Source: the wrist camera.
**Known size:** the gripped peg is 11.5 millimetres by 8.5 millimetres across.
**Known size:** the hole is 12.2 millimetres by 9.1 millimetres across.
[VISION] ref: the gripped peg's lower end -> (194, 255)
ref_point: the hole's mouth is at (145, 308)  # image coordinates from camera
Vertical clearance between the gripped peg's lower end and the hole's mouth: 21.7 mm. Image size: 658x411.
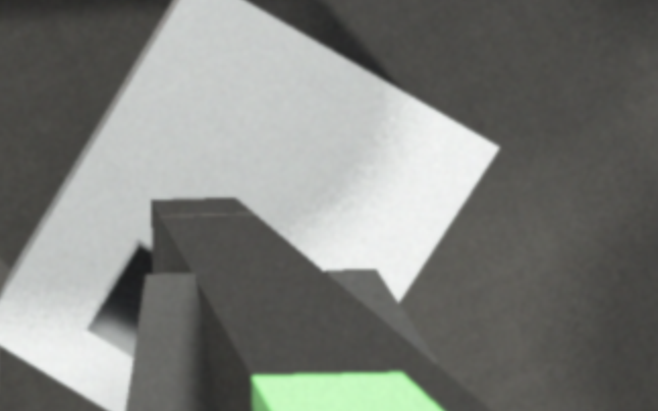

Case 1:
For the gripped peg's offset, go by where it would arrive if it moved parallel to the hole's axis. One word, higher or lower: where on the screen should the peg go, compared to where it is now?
lower
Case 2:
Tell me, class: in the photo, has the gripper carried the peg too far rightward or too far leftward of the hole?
It has carried it too far rightward.
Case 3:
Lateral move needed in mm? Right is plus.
-5 mm
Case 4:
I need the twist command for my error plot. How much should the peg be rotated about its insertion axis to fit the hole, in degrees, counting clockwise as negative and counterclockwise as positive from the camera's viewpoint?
-32.6°
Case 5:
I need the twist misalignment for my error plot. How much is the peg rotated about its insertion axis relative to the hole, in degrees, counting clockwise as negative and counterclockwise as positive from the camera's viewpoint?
32.6°
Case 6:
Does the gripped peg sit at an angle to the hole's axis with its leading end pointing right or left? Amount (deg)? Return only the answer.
3.1° left
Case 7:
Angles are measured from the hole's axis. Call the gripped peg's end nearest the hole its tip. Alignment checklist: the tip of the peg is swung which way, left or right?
left
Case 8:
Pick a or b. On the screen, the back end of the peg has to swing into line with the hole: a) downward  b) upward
a
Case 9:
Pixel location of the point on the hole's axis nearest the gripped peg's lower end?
(145, 355)
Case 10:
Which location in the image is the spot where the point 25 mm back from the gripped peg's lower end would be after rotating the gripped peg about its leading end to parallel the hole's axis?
(205, 310)
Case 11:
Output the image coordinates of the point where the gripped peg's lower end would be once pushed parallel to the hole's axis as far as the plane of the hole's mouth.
(187, 221)
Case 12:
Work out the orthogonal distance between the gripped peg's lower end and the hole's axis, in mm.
11
